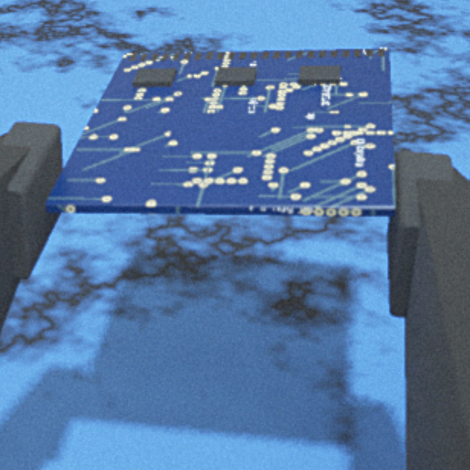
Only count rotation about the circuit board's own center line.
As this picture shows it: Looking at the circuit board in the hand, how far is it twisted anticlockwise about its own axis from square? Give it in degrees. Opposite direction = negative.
5.3
